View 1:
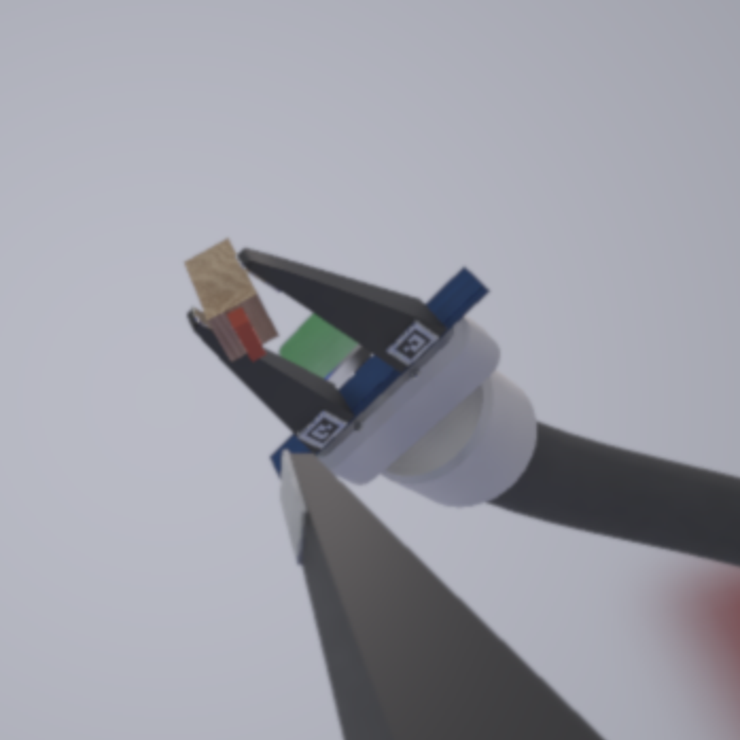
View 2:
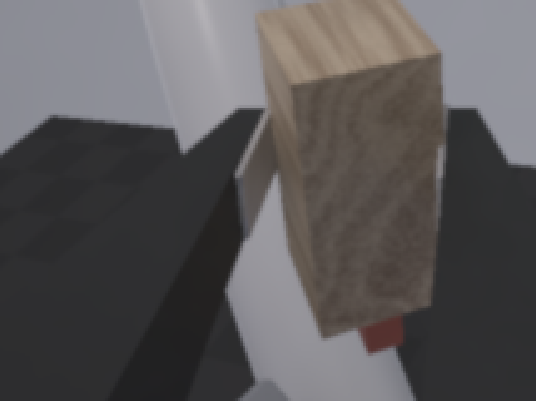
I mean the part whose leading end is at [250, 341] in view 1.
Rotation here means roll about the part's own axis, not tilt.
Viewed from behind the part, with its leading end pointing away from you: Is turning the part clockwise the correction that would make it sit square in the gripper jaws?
yes
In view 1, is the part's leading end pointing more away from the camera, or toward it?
toward
